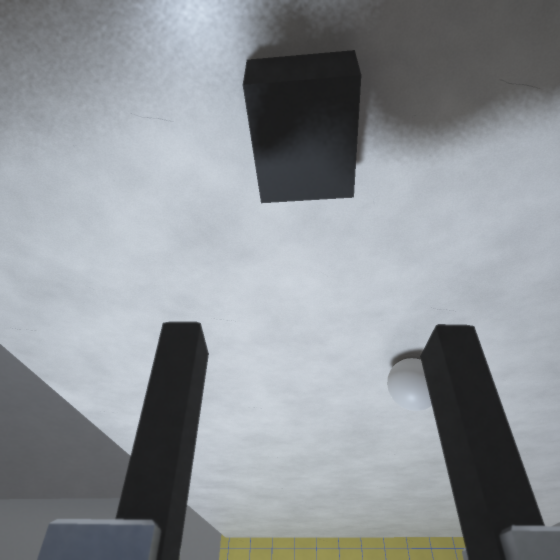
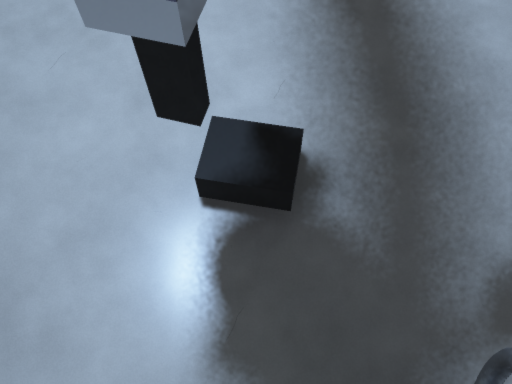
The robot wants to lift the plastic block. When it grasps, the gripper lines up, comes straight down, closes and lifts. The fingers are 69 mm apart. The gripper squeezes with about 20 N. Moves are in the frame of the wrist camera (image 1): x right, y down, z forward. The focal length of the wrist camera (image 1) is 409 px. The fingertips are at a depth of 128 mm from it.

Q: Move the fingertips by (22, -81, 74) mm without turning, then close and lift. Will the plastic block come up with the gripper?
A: No

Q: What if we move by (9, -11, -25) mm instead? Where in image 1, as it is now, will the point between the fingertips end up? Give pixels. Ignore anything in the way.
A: (359, 305)

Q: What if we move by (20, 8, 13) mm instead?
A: (368, 354)

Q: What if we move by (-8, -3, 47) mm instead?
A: (287, 314)

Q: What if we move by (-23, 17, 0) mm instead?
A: (241, 389)

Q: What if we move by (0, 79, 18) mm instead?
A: (311, 551)

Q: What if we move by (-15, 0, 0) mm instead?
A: (268, 336)

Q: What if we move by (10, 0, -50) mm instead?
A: (392, 371)

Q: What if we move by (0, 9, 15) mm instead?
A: (312, 356)
